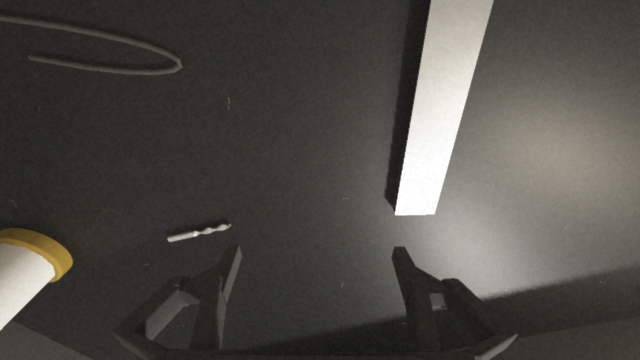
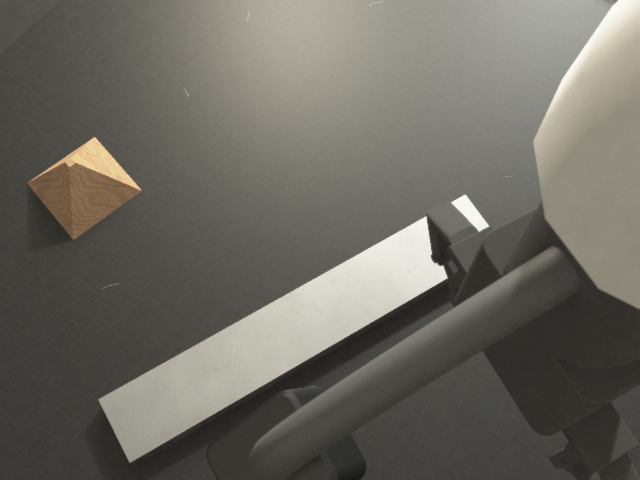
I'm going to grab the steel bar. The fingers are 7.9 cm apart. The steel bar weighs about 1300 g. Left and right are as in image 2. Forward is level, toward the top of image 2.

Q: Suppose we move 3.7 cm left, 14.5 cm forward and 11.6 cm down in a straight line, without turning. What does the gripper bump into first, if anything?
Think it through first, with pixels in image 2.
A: Path of the gripper's tip: [508, 375] to [394, 203]
Height above the table: 14.8 cm to 3.2 cm
Nothing is in the way.
Answer: Nothing
